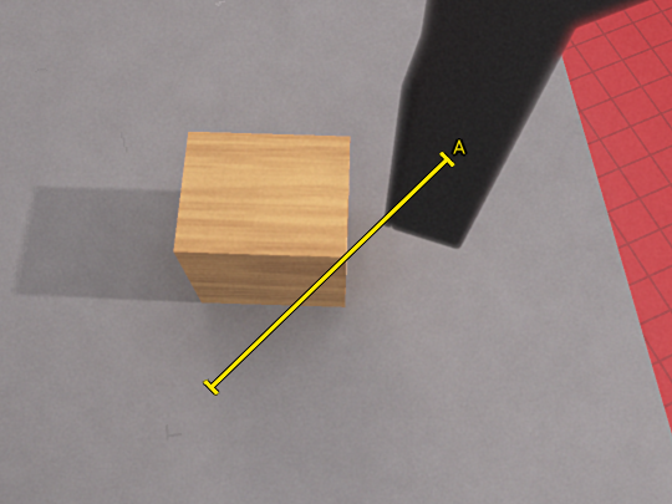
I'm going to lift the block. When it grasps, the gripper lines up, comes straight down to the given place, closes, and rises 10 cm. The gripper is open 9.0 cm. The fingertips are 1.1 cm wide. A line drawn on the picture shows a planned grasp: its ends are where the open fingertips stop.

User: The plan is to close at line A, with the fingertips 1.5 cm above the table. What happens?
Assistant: It slips out as the fingers close.
